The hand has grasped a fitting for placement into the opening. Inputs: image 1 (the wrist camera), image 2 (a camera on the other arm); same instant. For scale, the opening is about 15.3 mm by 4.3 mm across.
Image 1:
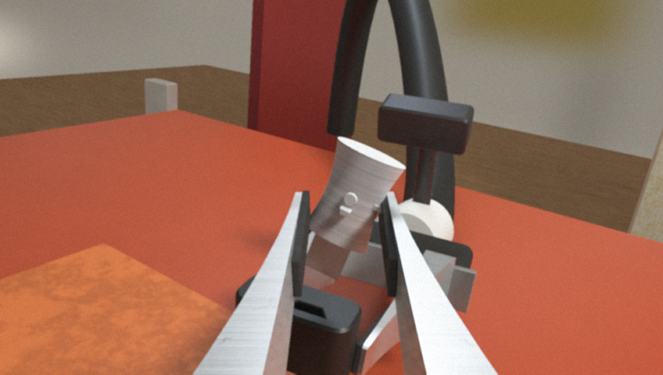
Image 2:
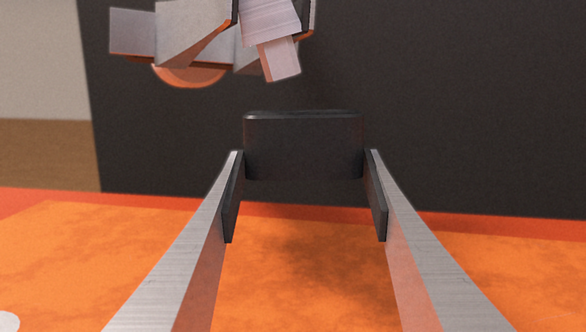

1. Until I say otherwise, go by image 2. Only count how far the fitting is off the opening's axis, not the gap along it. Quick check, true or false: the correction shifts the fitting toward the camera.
False

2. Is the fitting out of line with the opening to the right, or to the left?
left

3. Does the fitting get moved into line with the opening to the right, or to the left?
right

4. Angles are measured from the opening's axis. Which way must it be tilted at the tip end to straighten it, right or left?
left

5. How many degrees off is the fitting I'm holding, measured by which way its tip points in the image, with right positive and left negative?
15°

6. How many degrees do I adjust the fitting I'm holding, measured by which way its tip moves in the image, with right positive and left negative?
-15°

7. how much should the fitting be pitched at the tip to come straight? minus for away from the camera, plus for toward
+3°
